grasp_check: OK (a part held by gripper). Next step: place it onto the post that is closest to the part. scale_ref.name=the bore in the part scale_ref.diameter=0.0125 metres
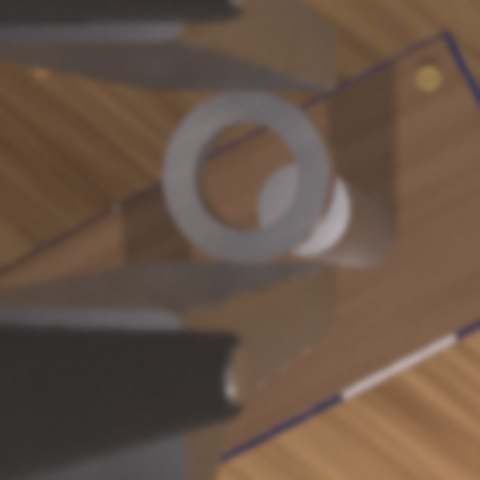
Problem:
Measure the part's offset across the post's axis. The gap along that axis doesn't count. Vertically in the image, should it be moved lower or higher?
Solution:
Lower
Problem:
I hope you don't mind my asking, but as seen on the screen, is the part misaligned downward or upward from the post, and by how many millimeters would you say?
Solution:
Upward, 3 mm
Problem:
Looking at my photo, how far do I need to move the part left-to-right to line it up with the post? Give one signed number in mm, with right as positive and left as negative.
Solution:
+5 mm
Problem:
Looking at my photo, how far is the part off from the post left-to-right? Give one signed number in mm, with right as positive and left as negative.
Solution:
-5 mm
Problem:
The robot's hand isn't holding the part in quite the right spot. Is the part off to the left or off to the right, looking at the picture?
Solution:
It's off to the left.
